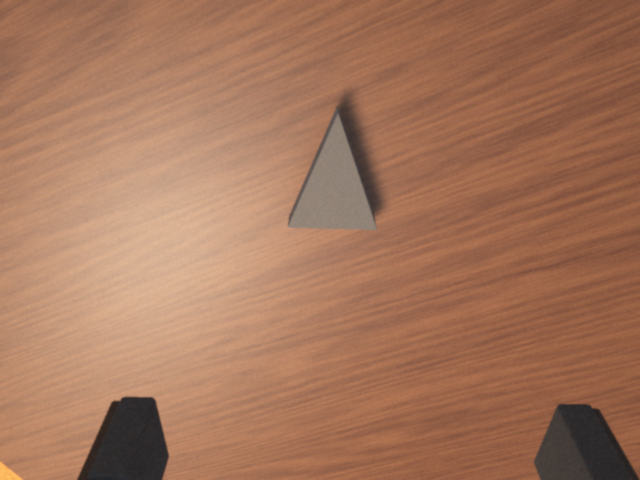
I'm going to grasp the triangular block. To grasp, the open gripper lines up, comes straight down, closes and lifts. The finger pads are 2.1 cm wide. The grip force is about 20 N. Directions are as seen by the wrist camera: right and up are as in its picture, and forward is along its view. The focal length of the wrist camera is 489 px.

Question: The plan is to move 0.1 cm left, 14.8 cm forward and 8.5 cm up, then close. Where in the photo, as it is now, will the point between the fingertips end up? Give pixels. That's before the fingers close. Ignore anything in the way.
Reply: (334, 171)

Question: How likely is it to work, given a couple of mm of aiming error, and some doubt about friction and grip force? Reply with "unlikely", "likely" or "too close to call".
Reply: likely
